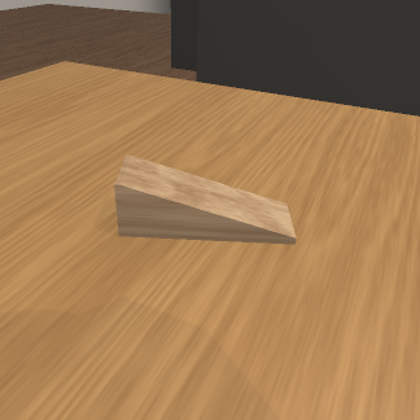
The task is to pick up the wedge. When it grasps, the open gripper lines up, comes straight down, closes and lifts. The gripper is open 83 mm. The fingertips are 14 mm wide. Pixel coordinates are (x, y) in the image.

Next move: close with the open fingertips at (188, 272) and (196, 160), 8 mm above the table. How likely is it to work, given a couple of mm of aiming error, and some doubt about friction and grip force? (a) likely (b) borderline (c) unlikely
a
